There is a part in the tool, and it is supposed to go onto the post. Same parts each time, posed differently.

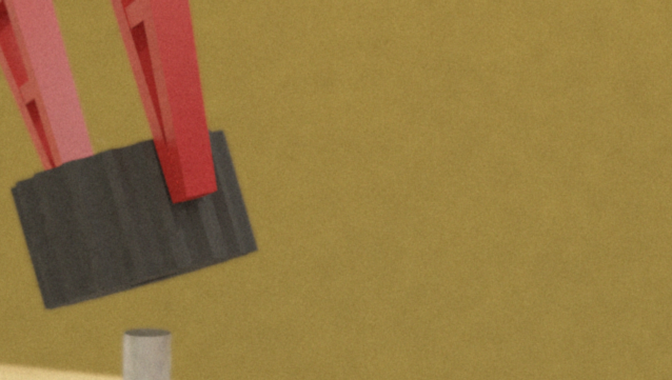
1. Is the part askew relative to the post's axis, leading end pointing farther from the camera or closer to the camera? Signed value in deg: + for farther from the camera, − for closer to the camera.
-10.8

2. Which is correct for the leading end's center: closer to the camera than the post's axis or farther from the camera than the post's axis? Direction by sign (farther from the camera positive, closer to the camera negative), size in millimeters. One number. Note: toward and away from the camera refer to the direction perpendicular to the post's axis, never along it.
-1.5

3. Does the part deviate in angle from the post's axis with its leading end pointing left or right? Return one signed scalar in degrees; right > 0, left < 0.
+16.7
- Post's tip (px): (147, 332)
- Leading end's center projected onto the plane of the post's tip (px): (152, 334)
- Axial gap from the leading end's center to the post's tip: 8.6 mm

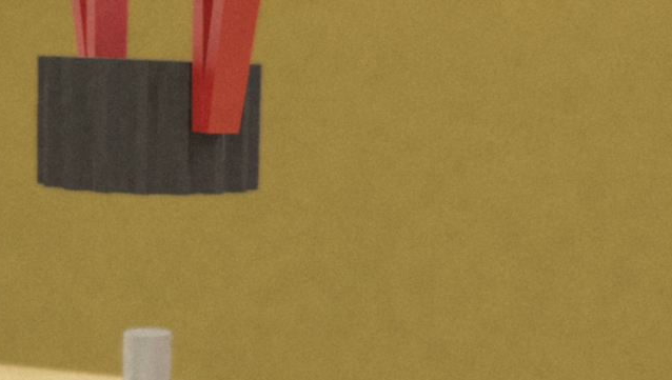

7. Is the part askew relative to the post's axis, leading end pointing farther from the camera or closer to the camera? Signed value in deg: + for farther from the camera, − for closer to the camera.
0.0

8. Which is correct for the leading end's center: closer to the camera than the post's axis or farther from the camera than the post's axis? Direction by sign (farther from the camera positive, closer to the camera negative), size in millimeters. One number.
0.0

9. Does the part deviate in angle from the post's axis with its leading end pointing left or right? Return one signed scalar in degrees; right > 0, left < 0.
0.0
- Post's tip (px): (147, 332)
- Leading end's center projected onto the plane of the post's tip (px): (147, 332)
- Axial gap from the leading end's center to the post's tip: 23.0 mm

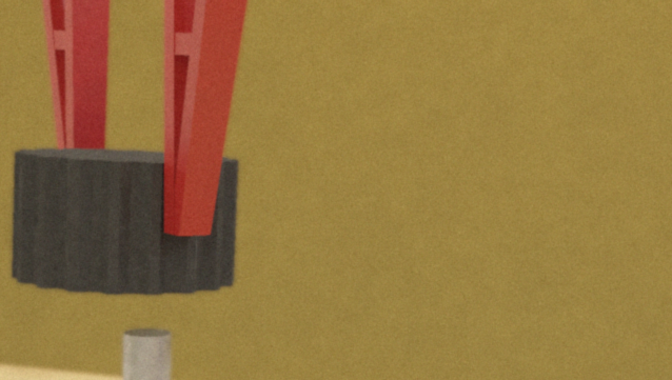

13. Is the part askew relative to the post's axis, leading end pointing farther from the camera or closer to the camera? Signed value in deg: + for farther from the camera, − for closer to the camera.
-0.8

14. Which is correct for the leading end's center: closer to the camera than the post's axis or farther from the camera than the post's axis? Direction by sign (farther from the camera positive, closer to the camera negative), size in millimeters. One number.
-0.7

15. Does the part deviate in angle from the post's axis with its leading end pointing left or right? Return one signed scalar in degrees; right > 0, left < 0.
-0.9
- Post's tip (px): (147, 332)
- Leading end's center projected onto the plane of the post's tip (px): (123, 333)
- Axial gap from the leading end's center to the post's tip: 8.4 mm

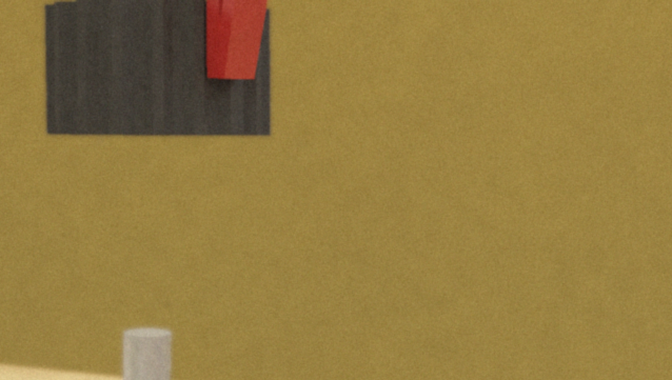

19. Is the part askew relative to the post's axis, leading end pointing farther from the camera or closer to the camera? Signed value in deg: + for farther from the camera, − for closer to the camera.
-3.5

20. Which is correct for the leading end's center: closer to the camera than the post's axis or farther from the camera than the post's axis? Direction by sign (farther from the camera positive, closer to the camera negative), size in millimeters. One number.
-1.4

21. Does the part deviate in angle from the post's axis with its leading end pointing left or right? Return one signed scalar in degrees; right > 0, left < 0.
+1.4
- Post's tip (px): (147, 332)
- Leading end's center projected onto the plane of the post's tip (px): (156, 334)
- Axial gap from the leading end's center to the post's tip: 30.8 mm

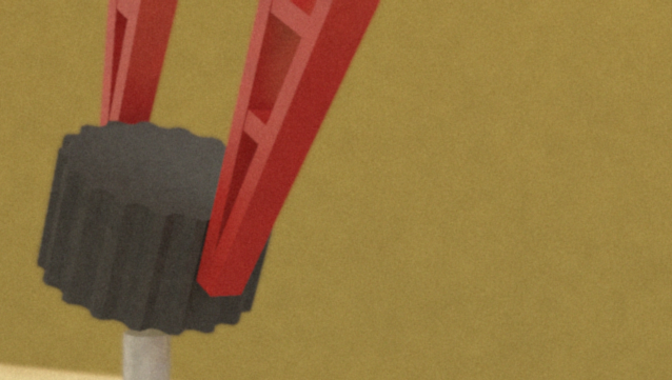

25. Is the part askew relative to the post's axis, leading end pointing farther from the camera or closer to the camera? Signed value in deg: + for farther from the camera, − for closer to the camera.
+19.5

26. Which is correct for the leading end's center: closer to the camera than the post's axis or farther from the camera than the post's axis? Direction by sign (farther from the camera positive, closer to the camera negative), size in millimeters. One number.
0.0

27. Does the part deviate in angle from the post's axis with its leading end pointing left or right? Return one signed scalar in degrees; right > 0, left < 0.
-10.4
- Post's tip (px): (147, 332)
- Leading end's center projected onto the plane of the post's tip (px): (146, 332)
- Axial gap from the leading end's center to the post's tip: 8.5 mm

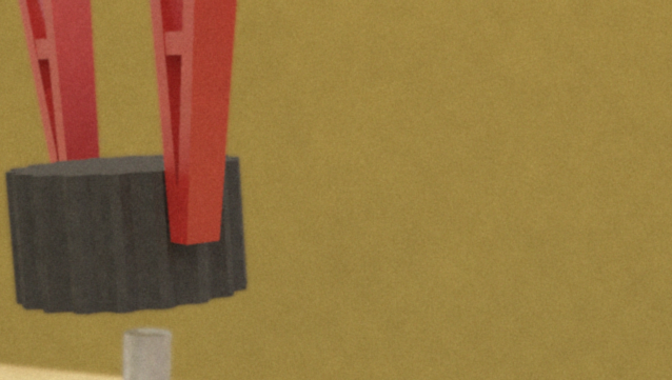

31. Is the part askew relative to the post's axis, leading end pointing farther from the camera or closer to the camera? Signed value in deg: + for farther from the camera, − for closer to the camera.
+0.2

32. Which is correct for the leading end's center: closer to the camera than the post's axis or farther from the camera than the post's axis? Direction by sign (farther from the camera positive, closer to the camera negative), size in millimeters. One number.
-10.8

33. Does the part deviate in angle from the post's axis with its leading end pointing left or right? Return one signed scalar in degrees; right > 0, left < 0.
+5.0
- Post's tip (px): (147, 332)
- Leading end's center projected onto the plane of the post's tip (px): (133, 346)
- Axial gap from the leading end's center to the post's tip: 8.0 mm

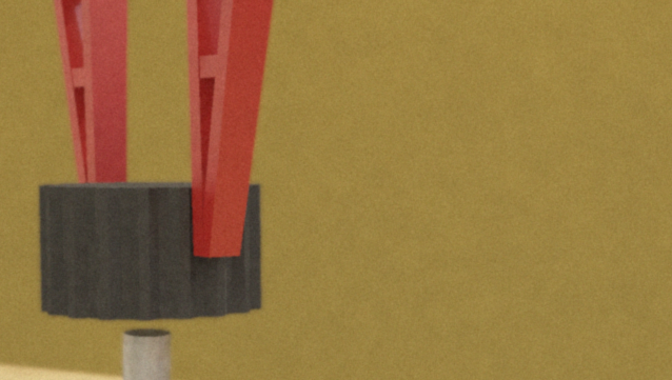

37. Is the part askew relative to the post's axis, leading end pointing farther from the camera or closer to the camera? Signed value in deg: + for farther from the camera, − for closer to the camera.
-3.5

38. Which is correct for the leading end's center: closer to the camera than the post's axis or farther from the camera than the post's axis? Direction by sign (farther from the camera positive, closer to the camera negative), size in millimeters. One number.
-1.1

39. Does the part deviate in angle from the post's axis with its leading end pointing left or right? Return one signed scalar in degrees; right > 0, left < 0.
+1.7
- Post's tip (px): (147, 332)
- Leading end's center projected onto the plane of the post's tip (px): (152, 333)
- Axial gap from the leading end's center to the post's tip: 4.1 mm

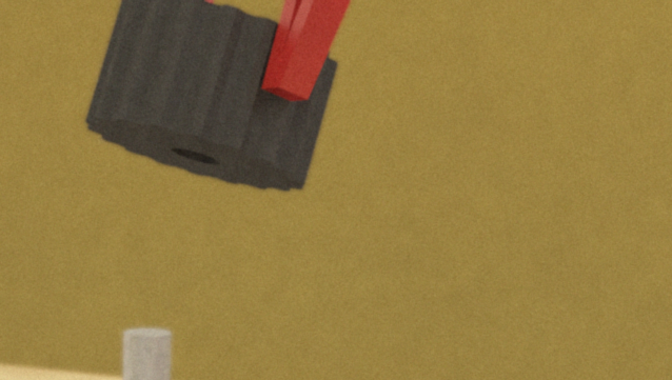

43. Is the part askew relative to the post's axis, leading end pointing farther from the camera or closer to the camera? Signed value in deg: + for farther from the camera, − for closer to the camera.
-13.7

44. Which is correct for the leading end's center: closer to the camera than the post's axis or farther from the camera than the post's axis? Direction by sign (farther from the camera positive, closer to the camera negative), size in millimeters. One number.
-8.1

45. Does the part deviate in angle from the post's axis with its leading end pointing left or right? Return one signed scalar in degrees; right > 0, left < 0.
-14.8
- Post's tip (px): (147, 332)
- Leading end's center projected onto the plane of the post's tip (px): (192, 342)
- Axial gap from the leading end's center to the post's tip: 28.2 mm
